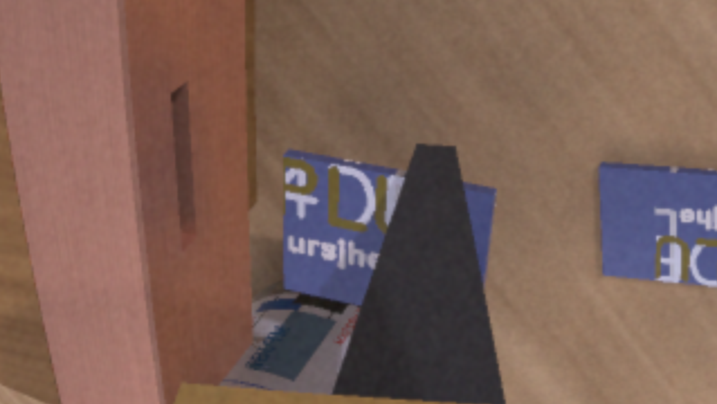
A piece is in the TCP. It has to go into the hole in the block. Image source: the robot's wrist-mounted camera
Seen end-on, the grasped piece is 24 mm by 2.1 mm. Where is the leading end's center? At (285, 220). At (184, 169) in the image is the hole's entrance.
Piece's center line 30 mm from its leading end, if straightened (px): (469, 273)
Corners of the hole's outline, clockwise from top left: (170, 93), (187, 80), (196, 236), (182, 251)
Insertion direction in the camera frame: [-0.93, -0.27, 0.25]
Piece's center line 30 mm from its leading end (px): (474, 260)
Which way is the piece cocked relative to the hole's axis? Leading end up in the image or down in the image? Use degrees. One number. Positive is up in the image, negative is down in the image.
-4
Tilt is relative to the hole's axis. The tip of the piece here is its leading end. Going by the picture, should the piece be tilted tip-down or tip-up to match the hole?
tip-up
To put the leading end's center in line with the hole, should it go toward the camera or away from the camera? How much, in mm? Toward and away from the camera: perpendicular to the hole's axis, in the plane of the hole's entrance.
Toward, 18 mm
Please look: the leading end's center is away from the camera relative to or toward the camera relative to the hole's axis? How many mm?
Away, 18 mm
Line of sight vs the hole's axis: 61 deg
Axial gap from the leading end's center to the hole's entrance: 10 mm
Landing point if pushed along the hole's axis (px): (229, 205)
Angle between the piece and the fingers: 76 deg
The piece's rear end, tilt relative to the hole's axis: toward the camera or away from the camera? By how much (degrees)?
Away, 3 deg
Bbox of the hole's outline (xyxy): [170, 80, 196, 251]
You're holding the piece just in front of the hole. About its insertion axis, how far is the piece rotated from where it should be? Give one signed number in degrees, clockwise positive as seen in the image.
+3°
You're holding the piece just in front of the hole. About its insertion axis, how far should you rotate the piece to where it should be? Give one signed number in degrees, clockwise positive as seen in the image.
-3°
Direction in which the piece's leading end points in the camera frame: [-0.96, -0.21, 0.20]
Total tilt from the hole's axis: 5 deg
